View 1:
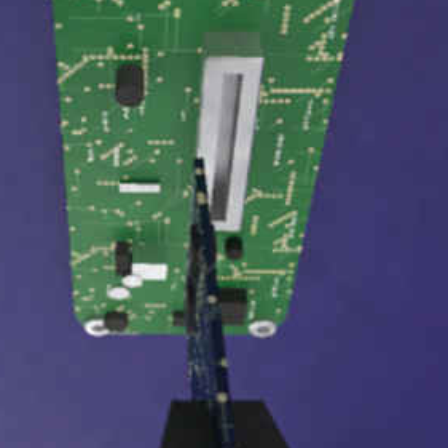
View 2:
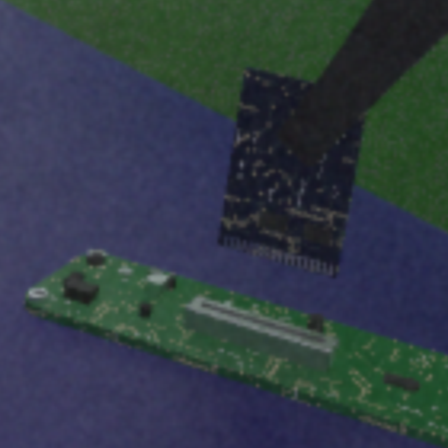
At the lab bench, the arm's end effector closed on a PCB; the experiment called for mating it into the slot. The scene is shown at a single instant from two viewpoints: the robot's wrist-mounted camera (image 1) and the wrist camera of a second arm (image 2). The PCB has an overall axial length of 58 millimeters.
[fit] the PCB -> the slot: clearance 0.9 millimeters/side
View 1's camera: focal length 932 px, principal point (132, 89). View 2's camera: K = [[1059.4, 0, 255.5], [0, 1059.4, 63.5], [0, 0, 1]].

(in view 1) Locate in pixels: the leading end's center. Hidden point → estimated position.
(192, 232)
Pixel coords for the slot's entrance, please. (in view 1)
(224, 153)
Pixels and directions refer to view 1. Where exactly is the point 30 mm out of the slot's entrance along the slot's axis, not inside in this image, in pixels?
(236, 292)
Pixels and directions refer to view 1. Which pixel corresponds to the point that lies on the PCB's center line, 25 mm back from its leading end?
(205, 366)
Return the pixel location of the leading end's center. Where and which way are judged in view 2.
(276, 260)
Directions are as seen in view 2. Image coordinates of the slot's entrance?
(261, 322)
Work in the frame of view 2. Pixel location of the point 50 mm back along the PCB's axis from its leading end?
(302, 105)
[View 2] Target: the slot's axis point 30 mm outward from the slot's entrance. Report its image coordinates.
(277, 230)
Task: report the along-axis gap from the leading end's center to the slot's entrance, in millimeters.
18 mm
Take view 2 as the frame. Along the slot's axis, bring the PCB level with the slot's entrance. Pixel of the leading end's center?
(266, 314)
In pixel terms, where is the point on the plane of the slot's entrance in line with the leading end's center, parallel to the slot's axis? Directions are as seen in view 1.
(189, 154)
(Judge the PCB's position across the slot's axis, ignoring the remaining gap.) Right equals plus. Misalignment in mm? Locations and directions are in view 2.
1 mm
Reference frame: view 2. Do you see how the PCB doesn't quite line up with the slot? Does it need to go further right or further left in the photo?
It needs to go further left.
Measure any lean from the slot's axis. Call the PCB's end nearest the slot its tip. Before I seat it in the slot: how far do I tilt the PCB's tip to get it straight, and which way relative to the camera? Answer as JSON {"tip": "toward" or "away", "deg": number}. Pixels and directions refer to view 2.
{"tip": "toward", "deg": 2.0}
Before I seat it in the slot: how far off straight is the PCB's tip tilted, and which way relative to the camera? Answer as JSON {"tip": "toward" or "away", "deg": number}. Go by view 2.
{"tip": "away", "deg": 2.0}
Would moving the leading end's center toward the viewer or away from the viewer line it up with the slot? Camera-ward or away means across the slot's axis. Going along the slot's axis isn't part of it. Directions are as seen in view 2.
Toward
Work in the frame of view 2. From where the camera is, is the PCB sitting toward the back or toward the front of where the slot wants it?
back
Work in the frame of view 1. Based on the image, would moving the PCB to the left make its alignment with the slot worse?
Yes
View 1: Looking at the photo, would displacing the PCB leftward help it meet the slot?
No
